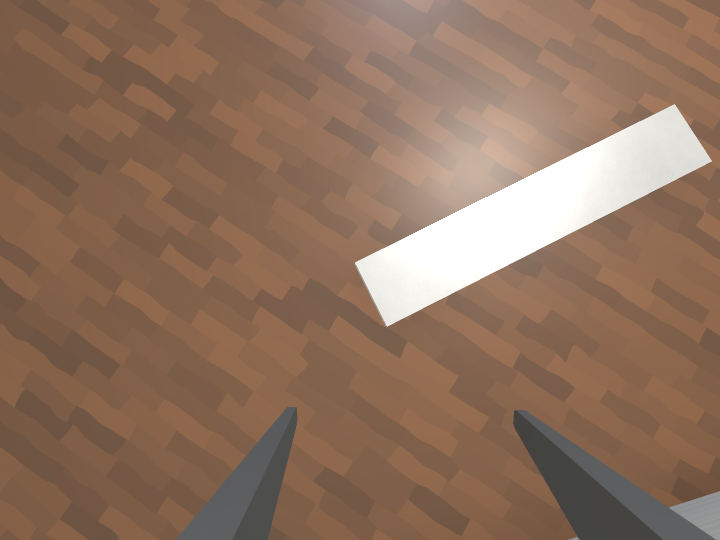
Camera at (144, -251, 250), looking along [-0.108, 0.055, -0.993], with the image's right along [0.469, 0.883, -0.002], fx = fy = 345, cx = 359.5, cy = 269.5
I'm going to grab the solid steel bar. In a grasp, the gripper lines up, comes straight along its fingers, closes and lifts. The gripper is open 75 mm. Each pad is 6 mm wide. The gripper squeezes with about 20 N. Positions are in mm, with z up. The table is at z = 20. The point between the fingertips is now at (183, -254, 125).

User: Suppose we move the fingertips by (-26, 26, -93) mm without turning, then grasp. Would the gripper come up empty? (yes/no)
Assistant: yes

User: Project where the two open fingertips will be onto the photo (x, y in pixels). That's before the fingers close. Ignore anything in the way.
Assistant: (342, 311) and (462, 313)

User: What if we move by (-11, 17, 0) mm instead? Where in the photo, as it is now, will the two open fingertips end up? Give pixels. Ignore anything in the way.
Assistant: (324, 361) and (537, 364)

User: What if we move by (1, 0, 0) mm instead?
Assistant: (299, 417) and (515, 420)
